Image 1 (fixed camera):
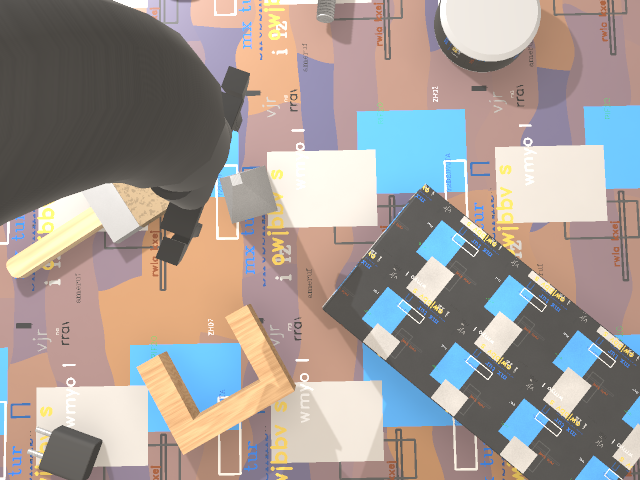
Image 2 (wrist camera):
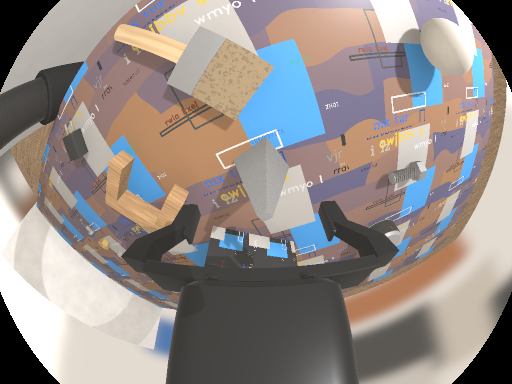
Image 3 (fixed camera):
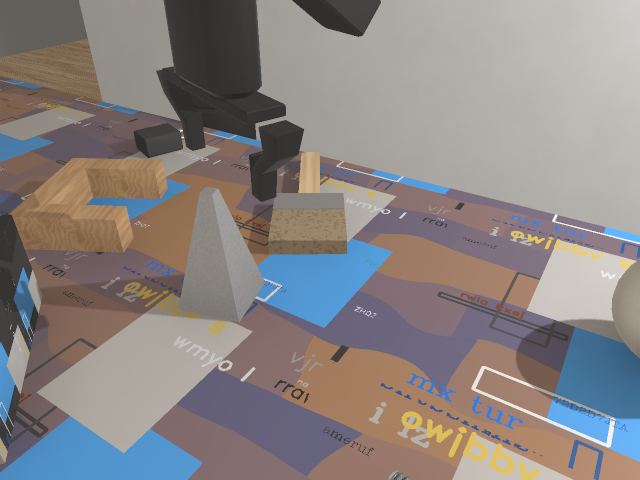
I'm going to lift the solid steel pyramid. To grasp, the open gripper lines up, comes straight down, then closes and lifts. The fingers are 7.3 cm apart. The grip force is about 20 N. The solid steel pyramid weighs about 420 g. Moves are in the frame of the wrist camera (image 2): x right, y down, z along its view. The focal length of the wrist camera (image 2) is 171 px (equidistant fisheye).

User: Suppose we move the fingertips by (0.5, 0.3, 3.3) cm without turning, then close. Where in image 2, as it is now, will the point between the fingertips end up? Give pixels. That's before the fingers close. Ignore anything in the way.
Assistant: (265, 209)

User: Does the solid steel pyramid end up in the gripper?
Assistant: No
